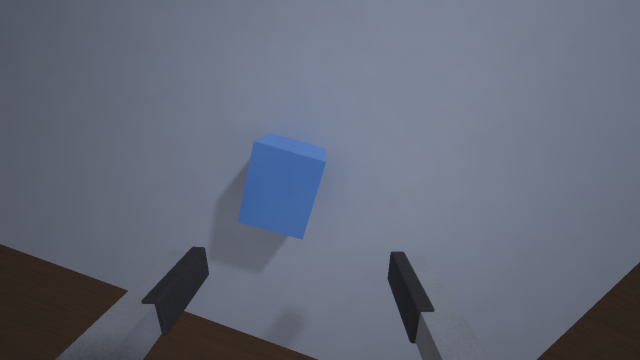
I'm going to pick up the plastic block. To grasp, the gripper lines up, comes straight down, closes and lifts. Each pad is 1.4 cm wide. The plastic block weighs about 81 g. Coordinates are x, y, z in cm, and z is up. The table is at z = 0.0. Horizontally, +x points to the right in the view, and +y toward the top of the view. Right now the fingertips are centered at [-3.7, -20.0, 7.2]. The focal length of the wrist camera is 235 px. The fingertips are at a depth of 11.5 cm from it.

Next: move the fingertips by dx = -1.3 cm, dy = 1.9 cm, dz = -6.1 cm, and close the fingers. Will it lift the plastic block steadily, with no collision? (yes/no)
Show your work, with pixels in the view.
Open fingertips: [226, 184] and [350, 186]
Their height above the table: 1.1 cm
Way in: clear.
The fingers overlap it by 3.1 cm from their tips.
Width at the pads: 4.6 cm
Once gripped, the pads press on it about 15° from head-on.
Weight: about 81 g
Center of mass: [285, 182], 0.6 cm horizontally from the middle of where it's gripped
The pads can hold that.
Answer: yes

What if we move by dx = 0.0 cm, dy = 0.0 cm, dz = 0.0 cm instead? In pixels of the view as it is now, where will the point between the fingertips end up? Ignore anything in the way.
[297, 263]

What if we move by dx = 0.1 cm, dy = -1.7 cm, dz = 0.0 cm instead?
[299, 290]

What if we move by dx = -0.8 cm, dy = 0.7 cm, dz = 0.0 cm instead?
[279, 250]
